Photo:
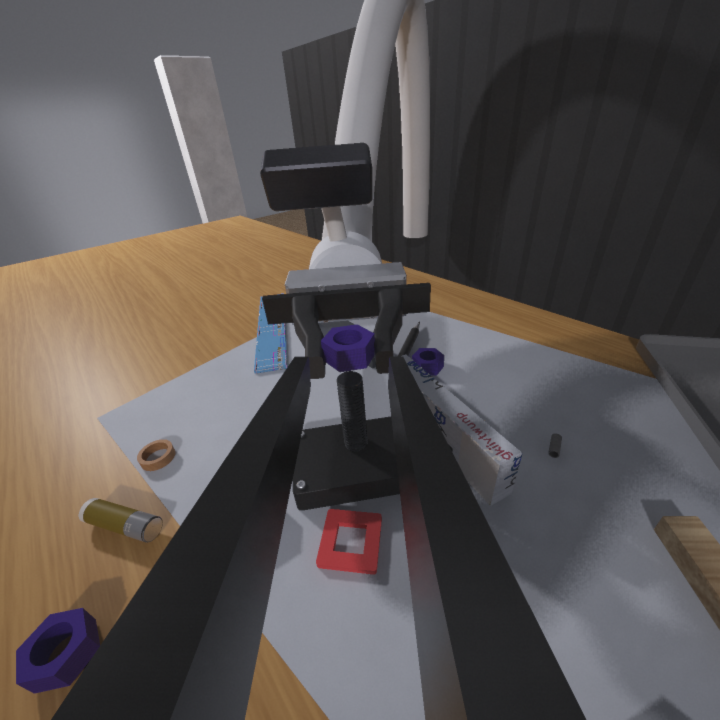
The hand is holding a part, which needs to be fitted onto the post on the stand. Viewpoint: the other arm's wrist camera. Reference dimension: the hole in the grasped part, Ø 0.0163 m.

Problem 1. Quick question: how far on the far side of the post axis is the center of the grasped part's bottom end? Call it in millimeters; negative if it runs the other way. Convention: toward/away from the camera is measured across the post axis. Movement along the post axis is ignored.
-1.0
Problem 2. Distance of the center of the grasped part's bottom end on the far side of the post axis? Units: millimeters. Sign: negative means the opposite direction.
-1.0
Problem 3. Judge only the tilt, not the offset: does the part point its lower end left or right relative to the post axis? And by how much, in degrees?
0 deg
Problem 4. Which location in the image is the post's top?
(349, 378)
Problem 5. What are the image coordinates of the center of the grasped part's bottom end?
(349, 357)
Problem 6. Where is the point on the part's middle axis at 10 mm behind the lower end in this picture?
(348, 342)
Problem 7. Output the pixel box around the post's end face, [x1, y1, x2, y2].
[337, 371, 361, 385]
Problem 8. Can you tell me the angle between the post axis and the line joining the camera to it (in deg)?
53
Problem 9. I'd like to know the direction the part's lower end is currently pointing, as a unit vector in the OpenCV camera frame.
[0.07, 0.83, 0.56]
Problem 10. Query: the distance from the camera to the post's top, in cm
21.3 cm
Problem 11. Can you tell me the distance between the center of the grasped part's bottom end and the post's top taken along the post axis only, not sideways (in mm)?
15.2
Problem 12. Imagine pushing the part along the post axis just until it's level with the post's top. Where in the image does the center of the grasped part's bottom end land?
(351, 379)
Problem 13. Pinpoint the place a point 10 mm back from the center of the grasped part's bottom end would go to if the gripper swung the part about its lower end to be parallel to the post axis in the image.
(348, 342)
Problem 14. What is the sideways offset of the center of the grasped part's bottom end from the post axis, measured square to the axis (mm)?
1.8
